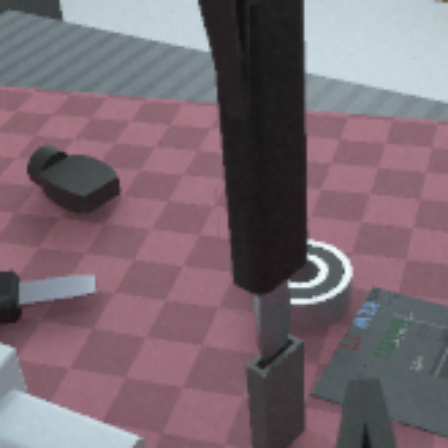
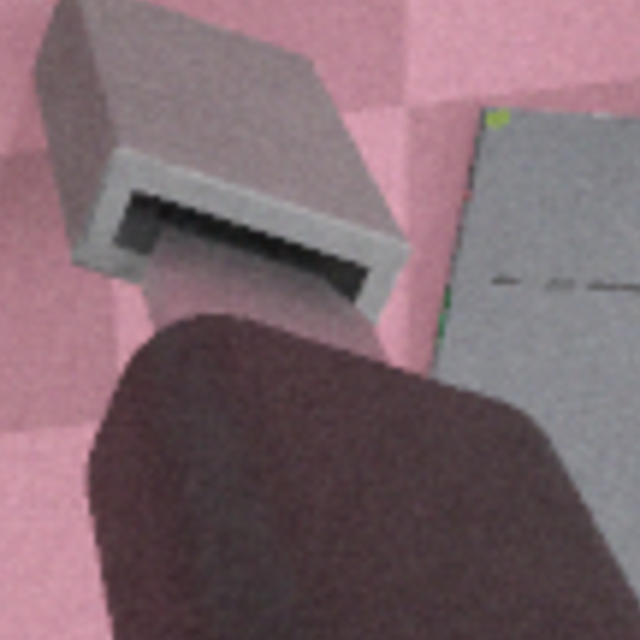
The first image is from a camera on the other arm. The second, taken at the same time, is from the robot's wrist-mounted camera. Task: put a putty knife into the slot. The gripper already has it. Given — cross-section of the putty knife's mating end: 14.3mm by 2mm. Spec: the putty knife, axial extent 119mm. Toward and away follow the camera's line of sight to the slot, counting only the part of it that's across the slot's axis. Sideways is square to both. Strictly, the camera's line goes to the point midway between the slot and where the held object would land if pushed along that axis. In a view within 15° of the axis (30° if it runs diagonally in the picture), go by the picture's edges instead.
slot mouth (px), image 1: [274, 353]
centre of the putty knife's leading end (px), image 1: [274, 352]
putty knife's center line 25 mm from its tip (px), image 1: [271, 291]
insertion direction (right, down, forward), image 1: [0.07, 0.75, 0.66]
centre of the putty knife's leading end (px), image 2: [241, 258]
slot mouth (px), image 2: [241, 256]
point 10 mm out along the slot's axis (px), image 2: [262, 313]
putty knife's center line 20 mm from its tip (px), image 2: [284, 379]
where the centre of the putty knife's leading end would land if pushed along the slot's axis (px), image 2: [240, 256]
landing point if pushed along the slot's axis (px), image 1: [274, 353]

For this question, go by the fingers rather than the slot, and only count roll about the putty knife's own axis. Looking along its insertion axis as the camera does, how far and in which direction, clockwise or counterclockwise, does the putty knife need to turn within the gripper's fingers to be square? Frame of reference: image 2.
It needs to turn 18° counterclockwise in the fingers.

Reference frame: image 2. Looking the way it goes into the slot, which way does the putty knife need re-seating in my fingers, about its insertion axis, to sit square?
Counterclockwise

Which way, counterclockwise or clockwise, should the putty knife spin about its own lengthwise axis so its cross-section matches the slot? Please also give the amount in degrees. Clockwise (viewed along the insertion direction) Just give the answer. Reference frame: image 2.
0 degrees

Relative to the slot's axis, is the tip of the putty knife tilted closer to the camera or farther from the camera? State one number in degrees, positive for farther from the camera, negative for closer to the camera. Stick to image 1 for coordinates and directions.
0
